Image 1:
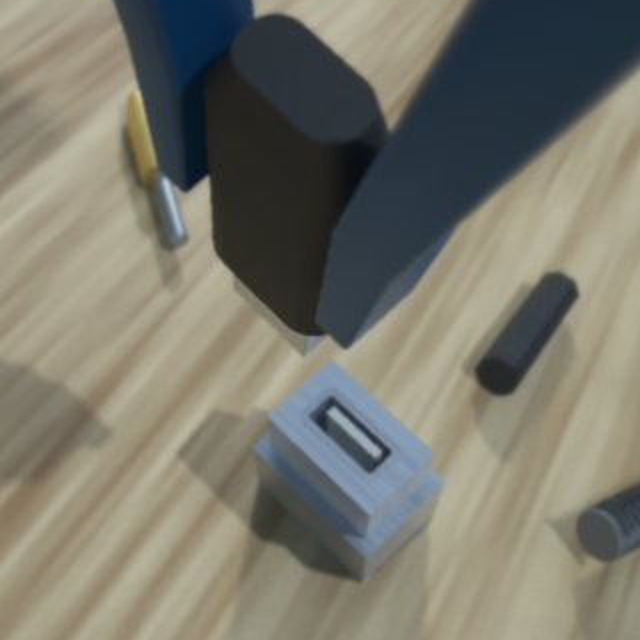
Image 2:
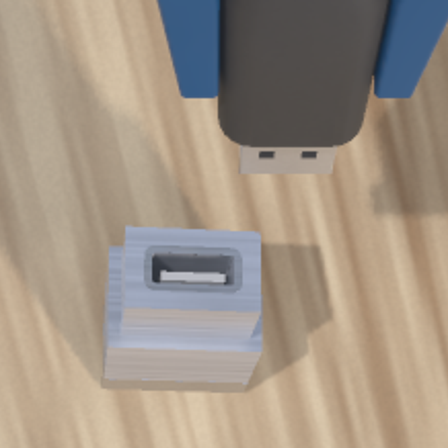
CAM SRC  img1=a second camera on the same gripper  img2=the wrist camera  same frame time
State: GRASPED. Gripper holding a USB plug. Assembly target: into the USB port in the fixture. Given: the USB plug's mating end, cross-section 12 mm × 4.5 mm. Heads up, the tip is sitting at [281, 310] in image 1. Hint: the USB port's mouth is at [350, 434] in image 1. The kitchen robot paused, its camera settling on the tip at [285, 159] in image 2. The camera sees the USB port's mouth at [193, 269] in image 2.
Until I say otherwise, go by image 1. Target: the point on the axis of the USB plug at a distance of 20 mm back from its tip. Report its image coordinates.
[288, 235]
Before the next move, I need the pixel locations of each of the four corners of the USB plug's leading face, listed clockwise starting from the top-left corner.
[231, 287], [259, 263], [331, 333], [303, 358]
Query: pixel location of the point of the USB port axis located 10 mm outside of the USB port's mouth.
[352, 408]
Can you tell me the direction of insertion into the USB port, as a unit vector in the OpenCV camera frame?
[0.05, 0.37, 0.93]
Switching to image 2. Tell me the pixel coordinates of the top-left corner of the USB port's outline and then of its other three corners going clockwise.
[152, 252], [234, 255], [234, 285], [152, 282]
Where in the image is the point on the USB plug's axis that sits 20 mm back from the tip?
[294, 81]
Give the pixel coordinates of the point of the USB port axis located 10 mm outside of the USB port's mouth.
[200, 243]
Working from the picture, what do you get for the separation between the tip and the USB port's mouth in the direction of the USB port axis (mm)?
31
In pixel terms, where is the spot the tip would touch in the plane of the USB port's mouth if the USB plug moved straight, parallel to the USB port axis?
[252, 249]
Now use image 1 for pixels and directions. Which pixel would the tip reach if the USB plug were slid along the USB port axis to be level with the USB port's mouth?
[288, 408]
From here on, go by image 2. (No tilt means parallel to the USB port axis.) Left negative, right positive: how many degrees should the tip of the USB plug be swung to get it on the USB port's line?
-6°
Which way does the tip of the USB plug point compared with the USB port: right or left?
Right
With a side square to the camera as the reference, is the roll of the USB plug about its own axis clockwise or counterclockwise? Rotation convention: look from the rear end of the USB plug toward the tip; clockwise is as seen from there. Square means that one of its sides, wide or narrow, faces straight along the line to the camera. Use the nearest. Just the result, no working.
counterclockwise
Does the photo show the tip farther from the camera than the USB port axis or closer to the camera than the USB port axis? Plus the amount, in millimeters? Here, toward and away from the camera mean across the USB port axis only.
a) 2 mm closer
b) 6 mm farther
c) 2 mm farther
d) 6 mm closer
b
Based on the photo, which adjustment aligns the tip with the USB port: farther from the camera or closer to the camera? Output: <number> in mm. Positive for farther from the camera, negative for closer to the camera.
-6
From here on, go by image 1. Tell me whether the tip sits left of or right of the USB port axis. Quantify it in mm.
9 mm left
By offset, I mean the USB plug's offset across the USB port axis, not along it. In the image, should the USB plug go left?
No
